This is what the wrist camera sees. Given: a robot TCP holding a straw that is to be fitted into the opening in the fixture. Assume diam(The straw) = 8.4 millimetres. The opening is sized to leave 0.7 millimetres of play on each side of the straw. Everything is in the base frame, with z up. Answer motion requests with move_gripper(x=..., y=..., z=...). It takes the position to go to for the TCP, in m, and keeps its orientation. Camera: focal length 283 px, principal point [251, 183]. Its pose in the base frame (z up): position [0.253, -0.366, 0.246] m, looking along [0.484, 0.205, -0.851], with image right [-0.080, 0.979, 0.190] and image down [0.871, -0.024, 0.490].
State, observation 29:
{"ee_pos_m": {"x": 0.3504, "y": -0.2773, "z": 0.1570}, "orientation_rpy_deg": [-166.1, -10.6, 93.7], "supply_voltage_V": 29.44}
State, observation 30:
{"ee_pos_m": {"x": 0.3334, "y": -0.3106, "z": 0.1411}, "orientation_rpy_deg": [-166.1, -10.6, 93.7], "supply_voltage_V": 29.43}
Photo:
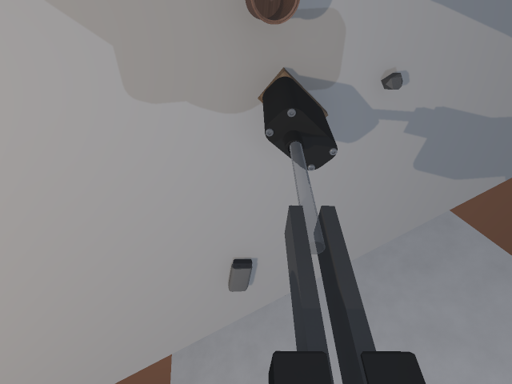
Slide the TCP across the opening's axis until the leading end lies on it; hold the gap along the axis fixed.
move_gripper(x=0.3357, y=-0.3105, z=0.1406)

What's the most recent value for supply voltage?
29.43 V
